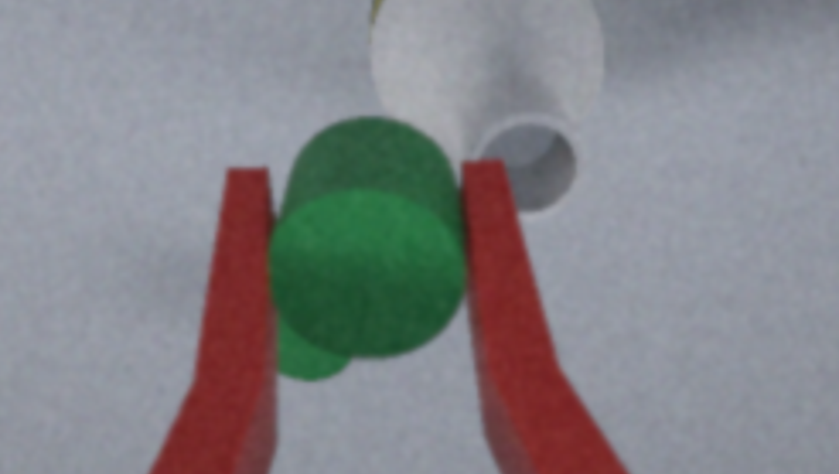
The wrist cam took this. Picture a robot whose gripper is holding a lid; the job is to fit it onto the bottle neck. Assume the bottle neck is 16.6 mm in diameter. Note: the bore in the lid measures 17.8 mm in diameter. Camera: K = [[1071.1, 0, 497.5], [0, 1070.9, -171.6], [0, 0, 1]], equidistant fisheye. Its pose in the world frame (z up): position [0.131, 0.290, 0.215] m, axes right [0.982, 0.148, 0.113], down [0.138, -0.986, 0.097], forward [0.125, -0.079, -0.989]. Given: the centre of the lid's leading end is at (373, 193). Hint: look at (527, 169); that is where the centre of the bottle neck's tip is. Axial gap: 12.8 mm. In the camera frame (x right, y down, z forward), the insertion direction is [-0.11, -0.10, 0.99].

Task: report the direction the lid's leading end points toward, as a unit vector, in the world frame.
[0.04, 0.01, -1.00]
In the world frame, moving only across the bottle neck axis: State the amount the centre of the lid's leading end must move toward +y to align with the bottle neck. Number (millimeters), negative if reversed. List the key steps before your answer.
Move to the right ≈ 20.2 mm, along [0.96, 0.30, 0.00]
Move away from the viewer ≈ 6.2 mm, along [0.30, -0.96, 0.00]
y: 20.2 × 0.3 + 6.2 × -0.96 = 0.1 mm
Answer: +0.1
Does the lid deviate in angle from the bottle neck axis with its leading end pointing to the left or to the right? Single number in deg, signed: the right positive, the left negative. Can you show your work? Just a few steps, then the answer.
Leading end at (373, 193)
20 mm back along its center line: (365, 272)
If it were straight, that would be at (374, 271)
The difference has a component of 8.0 px to the left
At about 9.43 px/mm, that's 8.0 / 9.43 = 0.8 mm
Its back end leans asin(0.8 / 20) = 2° that way, so its leading end points to the right
Answer: +2
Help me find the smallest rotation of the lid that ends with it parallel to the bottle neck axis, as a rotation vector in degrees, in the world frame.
[-1, 2, 0]
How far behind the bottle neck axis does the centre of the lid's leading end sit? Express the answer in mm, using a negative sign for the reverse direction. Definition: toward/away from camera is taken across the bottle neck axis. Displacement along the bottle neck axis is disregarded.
-6.2
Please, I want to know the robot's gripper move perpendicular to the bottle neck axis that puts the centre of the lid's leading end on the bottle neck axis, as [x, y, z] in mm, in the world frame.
[21.1, 0.0, 0.0]
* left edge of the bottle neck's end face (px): (467, 180)
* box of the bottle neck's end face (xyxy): [466, 113, 587, 222]
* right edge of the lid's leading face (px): (457, 181)
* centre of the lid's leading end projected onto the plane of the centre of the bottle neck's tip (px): (372, 153)
